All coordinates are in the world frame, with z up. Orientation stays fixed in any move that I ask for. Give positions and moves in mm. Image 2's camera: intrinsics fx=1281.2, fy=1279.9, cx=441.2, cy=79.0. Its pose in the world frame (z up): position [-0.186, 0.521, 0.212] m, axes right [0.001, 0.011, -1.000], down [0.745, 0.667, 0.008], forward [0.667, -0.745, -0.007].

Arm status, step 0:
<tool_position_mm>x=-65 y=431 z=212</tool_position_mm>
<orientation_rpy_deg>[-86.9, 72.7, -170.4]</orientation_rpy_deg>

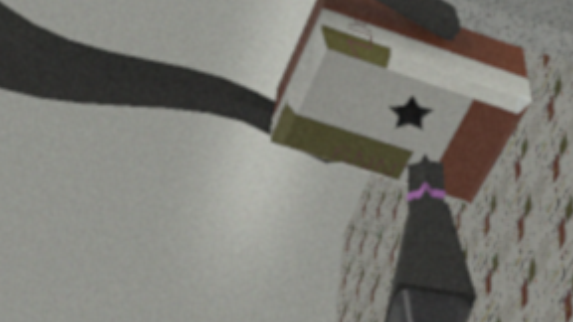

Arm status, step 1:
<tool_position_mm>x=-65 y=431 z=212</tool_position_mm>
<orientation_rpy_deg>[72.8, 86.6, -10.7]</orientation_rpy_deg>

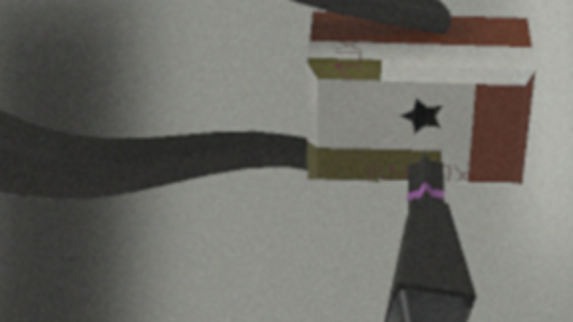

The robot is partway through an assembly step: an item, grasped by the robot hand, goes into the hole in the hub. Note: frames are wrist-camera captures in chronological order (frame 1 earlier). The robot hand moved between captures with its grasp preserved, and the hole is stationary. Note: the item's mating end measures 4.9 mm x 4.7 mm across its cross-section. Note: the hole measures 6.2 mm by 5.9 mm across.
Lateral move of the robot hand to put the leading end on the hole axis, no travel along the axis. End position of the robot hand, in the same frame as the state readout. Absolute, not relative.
x=-60 y=432 z=212
